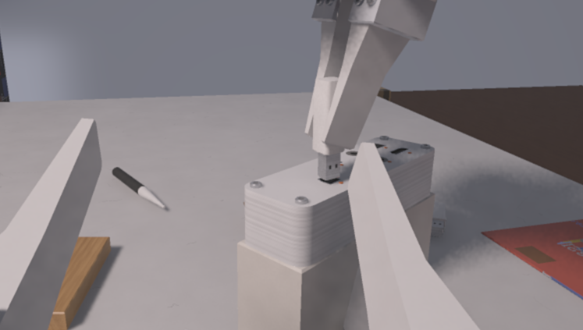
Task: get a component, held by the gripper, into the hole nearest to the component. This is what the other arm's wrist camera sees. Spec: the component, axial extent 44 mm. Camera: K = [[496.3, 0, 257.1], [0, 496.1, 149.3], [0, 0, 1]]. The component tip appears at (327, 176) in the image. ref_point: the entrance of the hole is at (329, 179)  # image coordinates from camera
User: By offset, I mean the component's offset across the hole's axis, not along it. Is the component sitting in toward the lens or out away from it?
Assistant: in

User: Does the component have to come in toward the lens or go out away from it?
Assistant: out

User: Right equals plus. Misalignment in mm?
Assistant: -1 mm

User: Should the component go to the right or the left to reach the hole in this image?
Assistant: The right

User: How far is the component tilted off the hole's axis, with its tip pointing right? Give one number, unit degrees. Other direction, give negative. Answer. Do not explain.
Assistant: 1

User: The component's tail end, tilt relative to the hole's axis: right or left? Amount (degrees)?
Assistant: Left, 1 deg

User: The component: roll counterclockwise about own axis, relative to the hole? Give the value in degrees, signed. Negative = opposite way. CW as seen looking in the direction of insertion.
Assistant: -15

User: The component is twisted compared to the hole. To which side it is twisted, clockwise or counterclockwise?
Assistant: Clockwise
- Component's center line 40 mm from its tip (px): (330, 87)
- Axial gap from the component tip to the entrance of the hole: 3 mm
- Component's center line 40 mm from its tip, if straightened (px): (331, 87)
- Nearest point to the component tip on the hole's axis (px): (329, 173)
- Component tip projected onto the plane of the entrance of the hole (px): (327, 182)
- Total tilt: 1 deg
